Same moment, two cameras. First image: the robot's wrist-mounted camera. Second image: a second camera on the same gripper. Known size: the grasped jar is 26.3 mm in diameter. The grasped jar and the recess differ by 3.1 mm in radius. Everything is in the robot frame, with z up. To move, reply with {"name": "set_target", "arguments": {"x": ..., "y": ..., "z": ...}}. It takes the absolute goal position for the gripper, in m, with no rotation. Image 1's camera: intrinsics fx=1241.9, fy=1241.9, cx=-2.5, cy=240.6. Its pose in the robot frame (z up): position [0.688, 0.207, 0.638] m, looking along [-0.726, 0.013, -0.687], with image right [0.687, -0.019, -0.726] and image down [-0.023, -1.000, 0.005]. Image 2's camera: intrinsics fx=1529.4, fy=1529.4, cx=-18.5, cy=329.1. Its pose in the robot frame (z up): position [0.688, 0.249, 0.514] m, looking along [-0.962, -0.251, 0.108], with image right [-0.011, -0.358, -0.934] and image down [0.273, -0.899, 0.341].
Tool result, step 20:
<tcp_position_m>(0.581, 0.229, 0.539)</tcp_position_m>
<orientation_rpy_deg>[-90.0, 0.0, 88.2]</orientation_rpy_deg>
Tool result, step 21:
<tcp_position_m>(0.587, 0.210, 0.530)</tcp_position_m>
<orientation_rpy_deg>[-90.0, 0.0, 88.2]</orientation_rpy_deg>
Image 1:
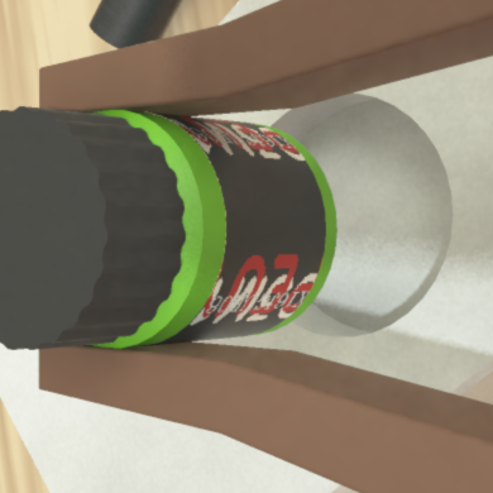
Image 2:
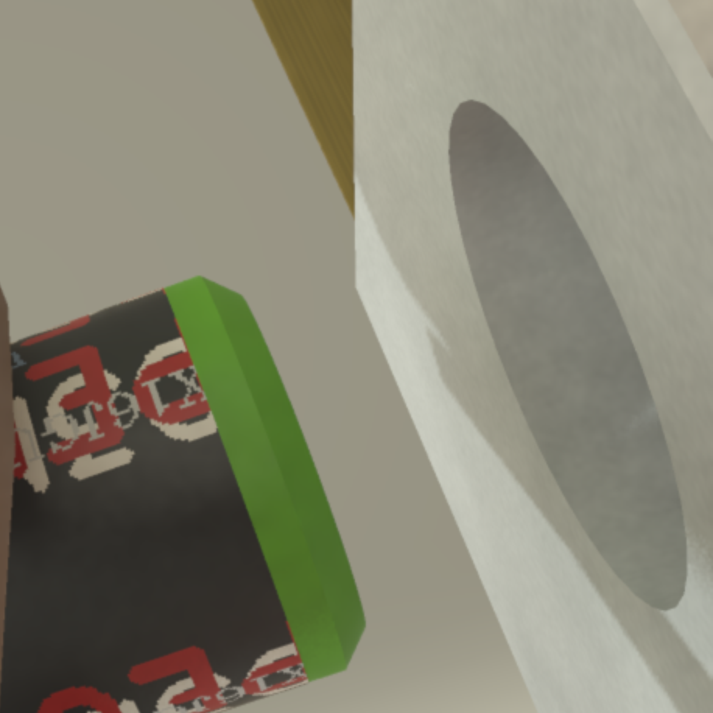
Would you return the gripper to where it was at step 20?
{"name": "set_target", "arguments": {"x": 0.581, "y": 0.229, "z": 0.539}}

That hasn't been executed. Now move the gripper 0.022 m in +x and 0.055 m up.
{"name": "set_target", "arguments": {"x": 0.609, "y": 0.210, "z": 0.585}}
